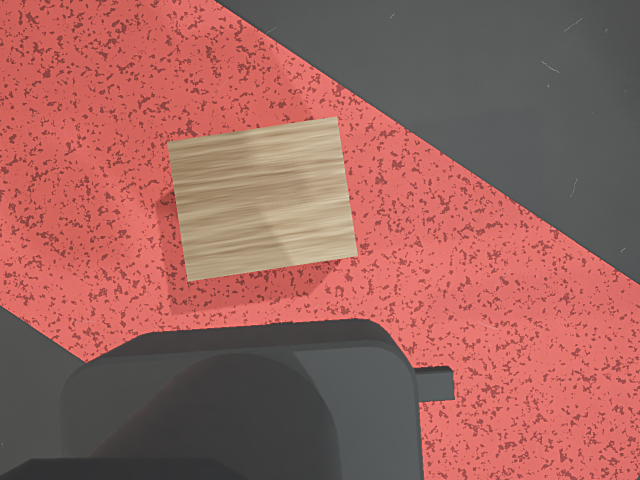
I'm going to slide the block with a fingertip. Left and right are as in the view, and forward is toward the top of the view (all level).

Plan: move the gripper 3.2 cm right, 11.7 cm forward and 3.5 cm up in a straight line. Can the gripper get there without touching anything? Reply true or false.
false
